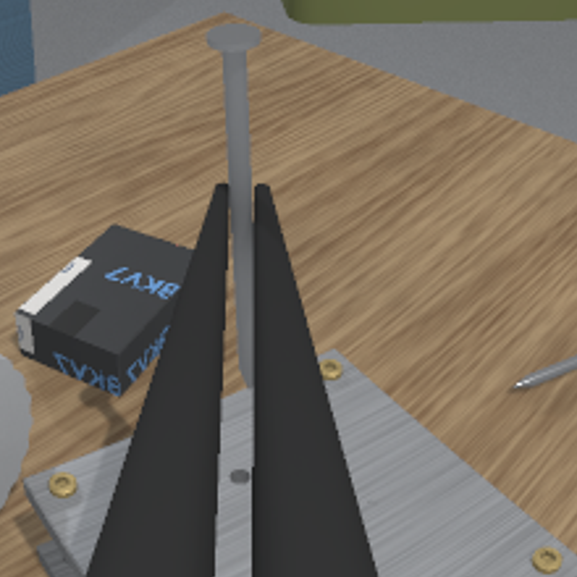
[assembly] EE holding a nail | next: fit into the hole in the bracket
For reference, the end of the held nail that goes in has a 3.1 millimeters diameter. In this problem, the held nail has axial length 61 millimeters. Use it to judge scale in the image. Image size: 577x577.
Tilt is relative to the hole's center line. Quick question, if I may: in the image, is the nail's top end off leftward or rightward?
It is off 3° leftward.
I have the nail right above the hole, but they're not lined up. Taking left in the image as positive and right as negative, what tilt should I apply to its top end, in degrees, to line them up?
-3°
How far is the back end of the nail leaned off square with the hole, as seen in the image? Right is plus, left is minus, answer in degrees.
-3°
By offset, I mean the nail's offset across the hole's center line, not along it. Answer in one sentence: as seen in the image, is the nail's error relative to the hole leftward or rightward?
Its error is rightward.
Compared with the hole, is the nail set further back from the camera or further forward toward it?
Further forward
